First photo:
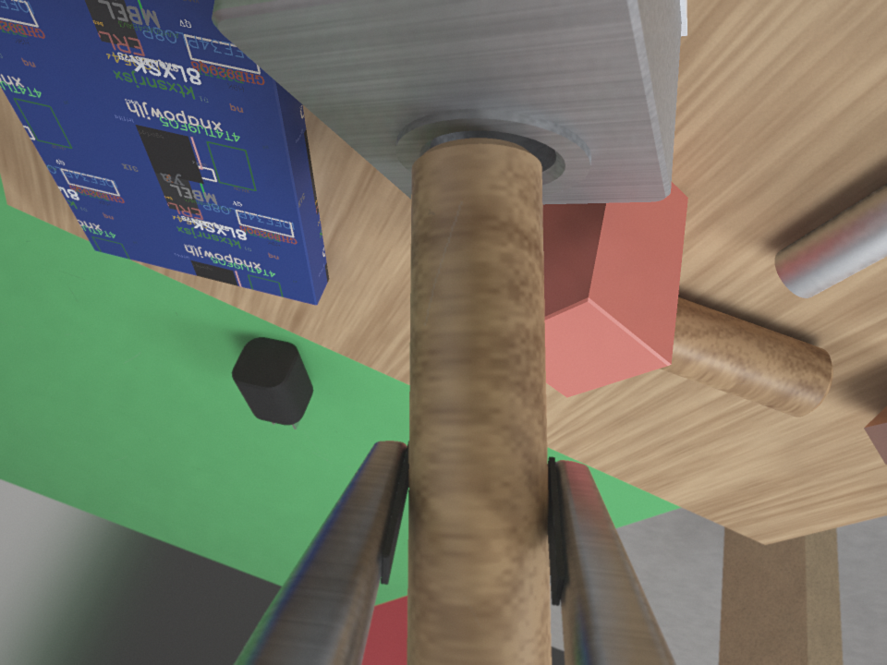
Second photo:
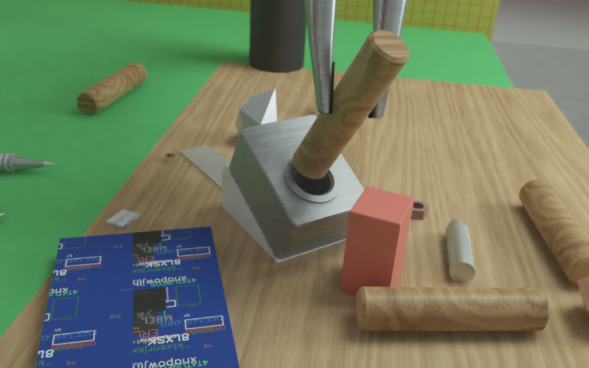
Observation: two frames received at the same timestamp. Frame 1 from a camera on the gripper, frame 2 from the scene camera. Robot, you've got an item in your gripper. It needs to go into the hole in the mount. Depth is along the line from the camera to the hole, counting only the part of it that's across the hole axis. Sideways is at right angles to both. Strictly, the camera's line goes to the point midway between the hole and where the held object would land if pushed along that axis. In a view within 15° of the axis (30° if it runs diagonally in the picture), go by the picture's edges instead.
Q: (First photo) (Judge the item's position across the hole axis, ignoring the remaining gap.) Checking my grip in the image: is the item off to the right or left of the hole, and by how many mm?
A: Left, 3.2 mm
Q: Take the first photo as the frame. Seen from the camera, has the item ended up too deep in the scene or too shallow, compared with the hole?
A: Too shallow
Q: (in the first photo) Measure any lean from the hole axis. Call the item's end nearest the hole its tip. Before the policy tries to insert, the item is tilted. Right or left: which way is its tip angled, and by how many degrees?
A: Left, 6.2 degrees
